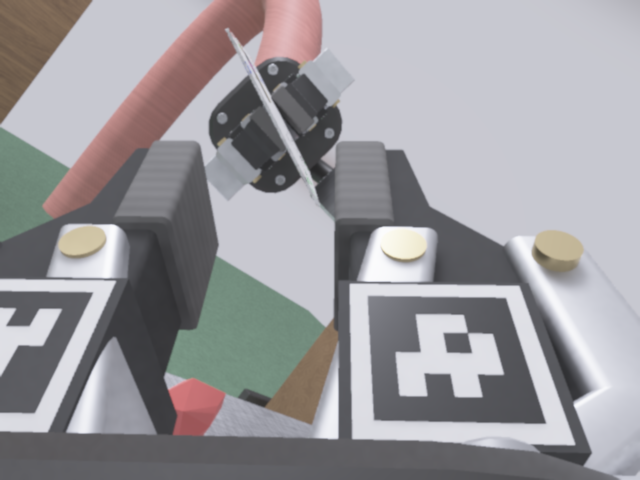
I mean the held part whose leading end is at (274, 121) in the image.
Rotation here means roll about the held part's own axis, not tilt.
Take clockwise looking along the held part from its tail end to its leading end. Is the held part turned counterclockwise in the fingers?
Yes
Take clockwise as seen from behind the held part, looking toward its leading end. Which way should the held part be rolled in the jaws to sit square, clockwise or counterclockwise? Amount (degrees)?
15 degrees clockwise
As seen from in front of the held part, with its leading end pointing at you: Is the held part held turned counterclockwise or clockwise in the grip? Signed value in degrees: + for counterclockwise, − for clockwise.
-15
